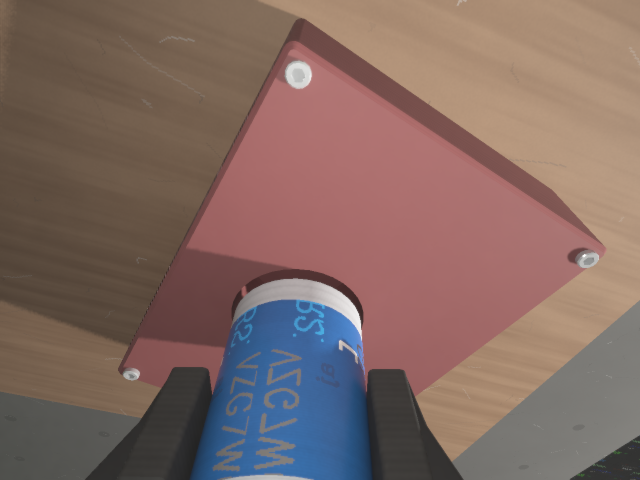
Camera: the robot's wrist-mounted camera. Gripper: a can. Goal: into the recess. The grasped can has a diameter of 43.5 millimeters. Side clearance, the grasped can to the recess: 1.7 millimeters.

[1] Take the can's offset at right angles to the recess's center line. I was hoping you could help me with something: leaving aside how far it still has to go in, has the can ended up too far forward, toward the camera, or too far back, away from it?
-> forward
